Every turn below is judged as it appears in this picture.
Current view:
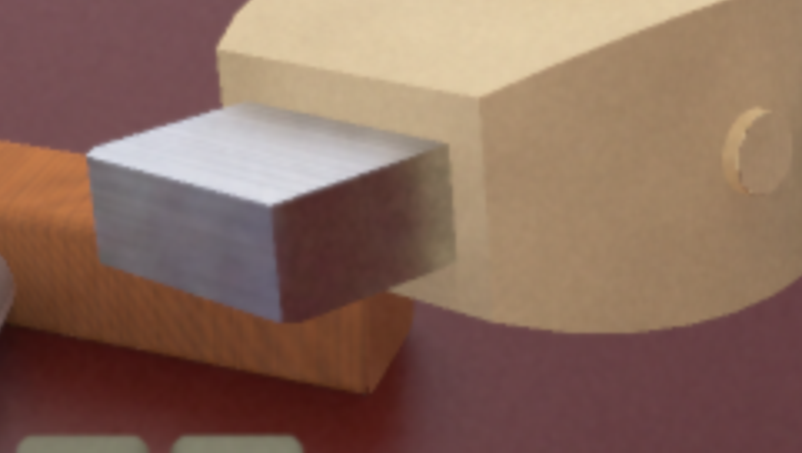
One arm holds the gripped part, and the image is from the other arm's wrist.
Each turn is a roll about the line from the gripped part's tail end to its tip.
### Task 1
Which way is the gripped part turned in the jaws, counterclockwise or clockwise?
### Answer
counterclockwise
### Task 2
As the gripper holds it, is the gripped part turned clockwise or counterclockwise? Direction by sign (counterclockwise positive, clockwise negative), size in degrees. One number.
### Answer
12
